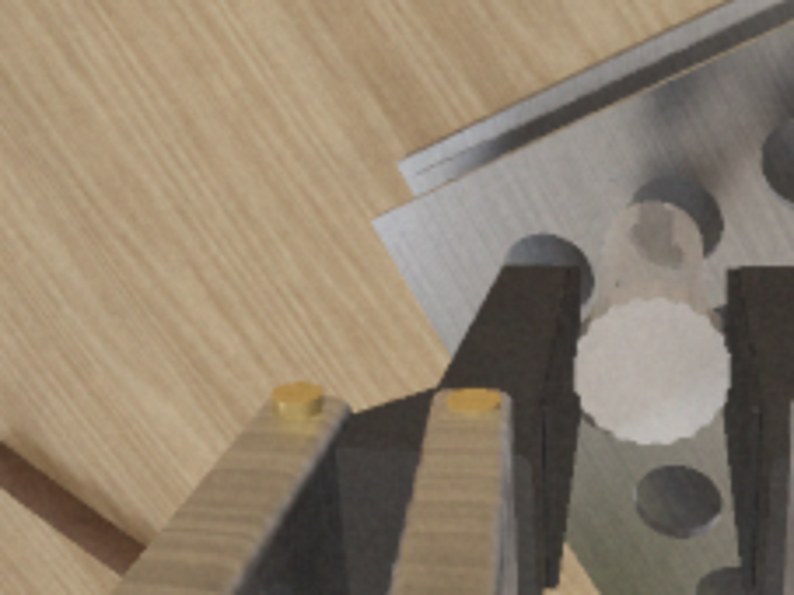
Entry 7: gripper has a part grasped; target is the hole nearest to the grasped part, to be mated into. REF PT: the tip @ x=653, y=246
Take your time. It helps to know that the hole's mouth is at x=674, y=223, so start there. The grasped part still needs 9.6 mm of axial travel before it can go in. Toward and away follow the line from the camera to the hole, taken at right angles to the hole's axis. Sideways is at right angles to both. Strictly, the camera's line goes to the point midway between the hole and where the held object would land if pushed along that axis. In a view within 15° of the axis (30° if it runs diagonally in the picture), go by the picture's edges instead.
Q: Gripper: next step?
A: Tilt the part's rear end 6° left and 9° to the far side, pivoting on its tip. Shift the part 1.6 mm right. Then guide it straight in.

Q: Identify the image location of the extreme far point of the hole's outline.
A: x=657, y=265

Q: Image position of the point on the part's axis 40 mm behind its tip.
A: x=652, y=347

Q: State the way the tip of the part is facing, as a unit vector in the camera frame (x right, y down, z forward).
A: [0.01, -0.20, 0.98]

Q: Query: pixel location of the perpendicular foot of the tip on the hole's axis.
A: x=664, y=248

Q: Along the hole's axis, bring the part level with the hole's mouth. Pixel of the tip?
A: x=663, y=222
